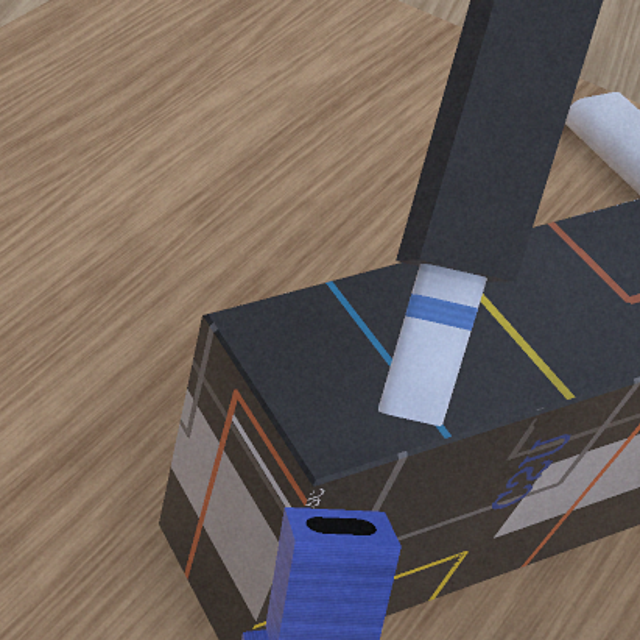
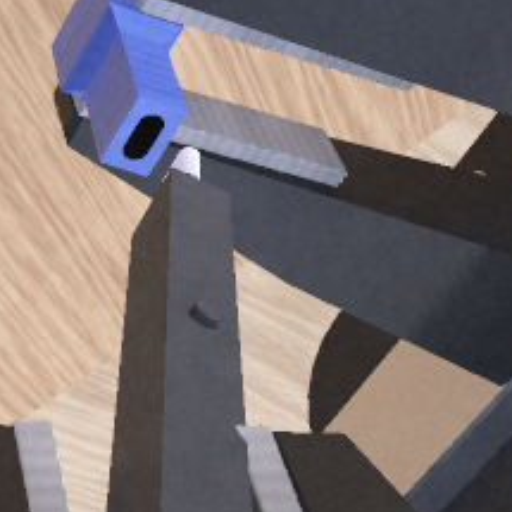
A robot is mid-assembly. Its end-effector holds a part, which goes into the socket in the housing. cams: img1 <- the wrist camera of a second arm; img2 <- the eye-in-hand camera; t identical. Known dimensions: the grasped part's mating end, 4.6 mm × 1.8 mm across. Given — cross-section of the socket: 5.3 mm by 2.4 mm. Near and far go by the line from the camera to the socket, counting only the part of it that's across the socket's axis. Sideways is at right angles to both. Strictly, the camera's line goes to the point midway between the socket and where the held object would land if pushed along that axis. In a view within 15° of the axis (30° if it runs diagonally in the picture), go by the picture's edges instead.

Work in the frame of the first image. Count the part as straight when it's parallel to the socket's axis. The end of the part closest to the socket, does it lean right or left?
It leans left.

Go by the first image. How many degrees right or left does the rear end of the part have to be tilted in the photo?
4° left.

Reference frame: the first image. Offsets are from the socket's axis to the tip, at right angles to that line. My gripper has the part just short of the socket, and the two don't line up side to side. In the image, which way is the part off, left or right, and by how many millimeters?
Right, 3.2 mm

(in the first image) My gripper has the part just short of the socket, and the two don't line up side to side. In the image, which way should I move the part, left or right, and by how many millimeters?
Left, 3.2 mm

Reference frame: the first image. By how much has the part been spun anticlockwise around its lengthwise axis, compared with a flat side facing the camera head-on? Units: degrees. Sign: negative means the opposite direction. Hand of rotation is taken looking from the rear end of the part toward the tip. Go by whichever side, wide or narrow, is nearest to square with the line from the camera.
+20

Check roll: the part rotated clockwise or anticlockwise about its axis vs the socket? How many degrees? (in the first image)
clockwise, 1°

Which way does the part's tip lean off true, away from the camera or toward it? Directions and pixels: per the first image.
Toward
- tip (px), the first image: (409, 418)
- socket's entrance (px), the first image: (341, 526)
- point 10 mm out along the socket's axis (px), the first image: (364, 406)
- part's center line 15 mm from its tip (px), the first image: (472, 206)
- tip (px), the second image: (180, 170)
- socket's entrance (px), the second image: (143, 137)
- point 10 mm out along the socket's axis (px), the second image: (162, 203)
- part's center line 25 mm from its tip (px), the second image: (178, 289)
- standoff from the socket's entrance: 9.2 mm
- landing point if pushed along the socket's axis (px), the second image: (161, 109)
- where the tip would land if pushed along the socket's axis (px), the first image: (385, 528)
